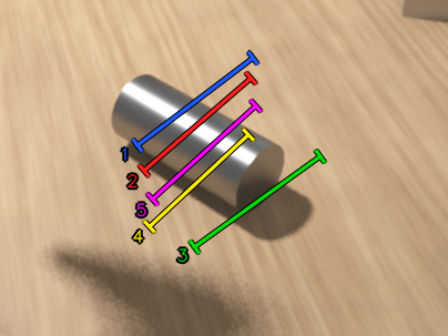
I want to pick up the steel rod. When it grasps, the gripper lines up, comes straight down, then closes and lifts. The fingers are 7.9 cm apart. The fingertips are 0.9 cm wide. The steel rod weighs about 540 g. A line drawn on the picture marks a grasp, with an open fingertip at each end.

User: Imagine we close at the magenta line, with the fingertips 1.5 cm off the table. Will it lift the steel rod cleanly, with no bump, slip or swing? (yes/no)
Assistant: yes
